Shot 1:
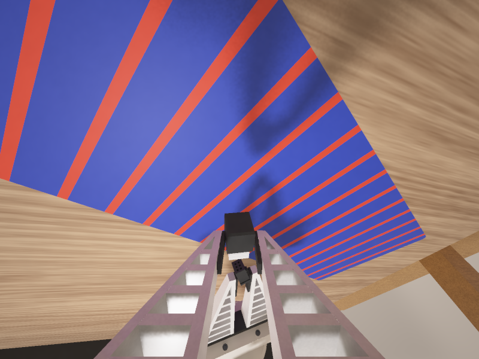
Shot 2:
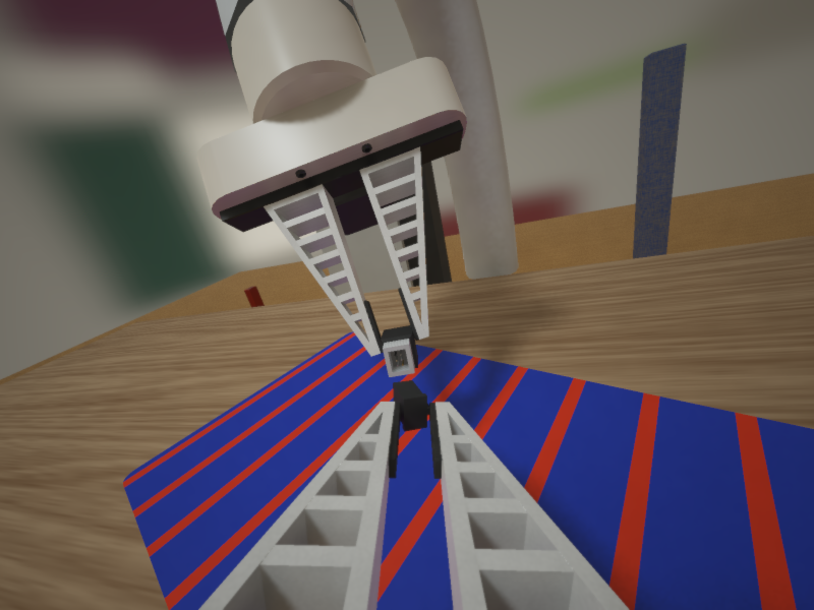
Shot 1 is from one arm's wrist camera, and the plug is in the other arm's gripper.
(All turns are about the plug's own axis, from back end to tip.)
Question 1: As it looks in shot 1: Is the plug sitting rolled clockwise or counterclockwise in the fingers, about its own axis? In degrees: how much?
Clockwise, 1 degree

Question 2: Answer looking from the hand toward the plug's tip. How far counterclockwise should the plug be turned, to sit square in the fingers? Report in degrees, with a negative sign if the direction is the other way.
-1

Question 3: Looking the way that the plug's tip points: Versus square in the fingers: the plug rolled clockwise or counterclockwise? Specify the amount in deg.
Counterclockwise, 1 degree
